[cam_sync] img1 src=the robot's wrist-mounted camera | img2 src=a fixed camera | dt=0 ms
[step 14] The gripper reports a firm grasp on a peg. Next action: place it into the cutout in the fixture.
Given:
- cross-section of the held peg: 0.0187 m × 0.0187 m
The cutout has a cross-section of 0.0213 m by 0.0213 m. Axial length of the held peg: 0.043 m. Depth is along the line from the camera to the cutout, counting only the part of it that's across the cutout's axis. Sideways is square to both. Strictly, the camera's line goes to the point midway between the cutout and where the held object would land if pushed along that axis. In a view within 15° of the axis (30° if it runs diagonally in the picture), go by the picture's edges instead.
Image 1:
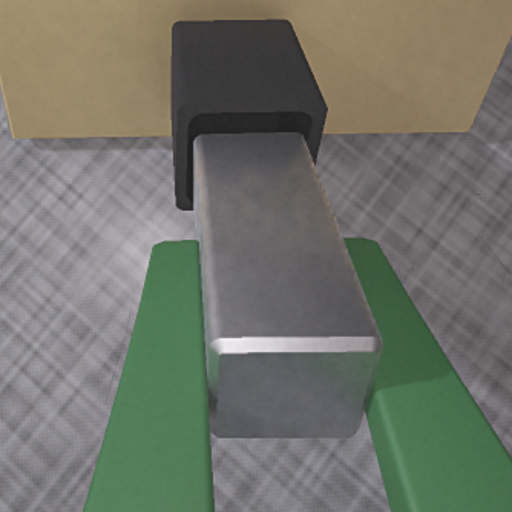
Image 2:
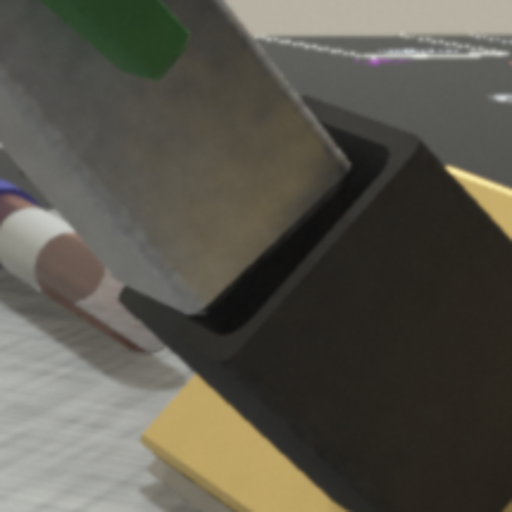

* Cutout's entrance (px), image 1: (246, 160)
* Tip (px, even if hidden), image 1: (245, 174)
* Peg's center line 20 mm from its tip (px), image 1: (261, 253)
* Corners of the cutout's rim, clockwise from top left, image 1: (188, 113), (316, 111), (296, 202), (185, 203)
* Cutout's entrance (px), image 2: (263, 221)
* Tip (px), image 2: (237, 231)
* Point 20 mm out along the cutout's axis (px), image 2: (104, 61)
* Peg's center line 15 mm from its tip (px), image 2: (129, 98)
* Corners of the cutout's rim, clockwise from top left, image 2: (293, 111), (401, 151), (230, 343), (134, 287)
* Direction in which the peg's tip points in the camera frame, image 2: [0.51, 0.69, 0.51]
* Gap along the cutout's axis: 1.2 mm
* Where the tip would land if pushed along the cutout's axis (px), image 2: (246, 240)
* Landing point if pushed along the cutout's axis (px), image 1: (245, 169)

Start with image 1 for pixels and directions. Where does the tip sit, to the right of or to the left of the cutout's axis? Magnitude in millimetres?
0.6 mm left

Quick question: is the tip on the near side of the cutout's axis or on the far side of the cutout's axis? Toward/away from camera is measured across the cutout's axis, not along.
Far side

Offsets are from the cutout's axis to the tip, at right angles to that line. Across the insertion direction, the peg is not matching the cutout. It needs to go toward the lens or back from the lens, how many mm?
Toward the lens, 2.1 mm.

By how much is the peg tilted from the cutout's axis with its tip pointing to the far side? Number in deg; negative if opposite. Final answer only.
+6.2

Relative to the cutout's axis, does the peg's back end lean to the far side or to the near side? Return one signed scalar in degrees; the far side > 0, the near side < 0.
-6.2

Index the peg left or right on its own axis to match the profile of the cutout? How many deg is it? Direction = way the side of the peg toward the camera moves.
1.7° right

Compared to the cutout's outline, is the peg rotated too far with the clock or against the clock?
against

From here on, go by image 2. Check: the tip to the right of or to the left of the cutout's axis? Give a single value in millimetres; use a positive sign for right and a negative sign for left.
-2.2

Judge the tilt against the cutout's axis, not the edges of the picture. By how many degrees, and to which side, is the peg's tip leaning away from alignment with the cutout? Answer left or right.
5.7 degrees, left

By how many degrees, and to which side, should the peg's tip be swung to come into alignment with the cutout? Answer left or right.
5.7 degrees, right
